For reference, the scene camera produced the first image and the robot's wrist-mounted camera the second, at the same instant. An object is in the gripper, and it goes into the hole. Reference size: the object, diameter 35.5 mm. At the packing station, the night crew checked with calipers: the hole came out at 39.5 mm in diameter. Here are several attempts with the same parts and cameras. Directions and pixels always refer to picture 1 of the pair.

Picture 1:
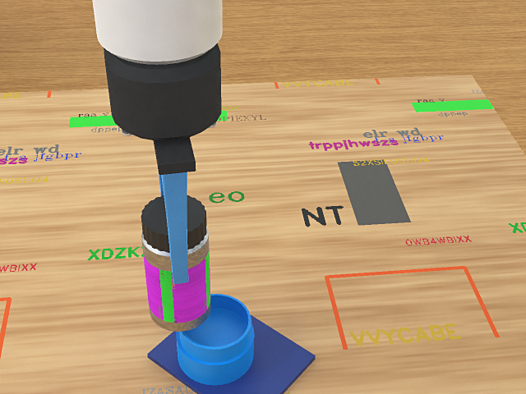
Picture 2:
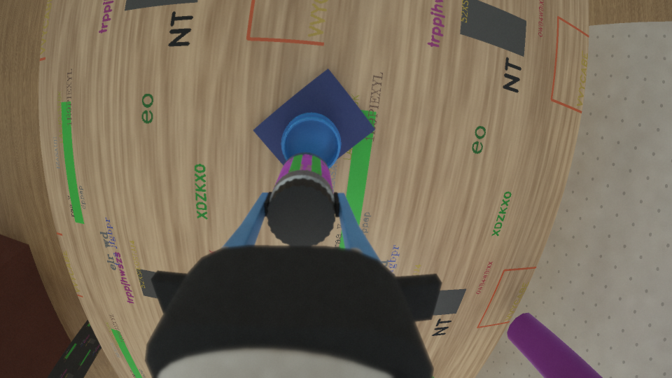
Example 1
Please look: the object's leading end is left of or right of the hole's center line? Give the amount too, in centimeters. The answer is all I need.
1.99 cm left
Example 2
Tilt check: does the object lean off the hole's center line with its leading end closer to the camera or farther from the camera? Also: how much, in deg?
1.2° closer
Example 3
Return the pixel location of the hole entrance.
(215, 320)

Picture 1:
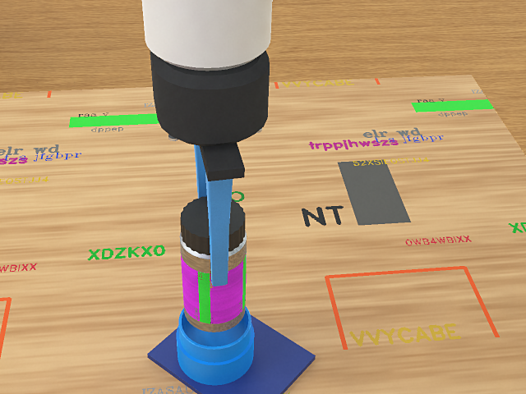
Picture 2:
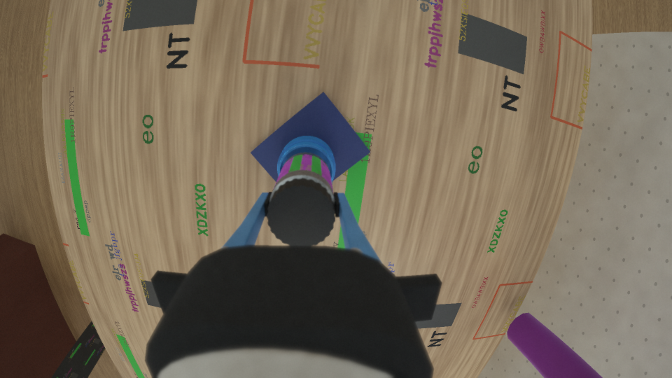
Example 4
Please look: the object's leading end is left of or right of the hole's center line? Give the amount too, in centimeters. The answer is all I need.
0.00 cm
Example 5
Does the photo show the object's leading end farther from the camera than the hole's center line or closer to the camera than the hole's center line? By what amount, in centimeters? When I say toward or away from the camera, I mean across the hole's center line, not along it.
0.00 cm
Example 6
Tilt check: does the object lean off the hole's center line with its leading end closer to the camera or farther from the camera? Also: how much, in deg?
0.0°
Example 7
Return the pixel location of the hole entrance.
(215, 320)
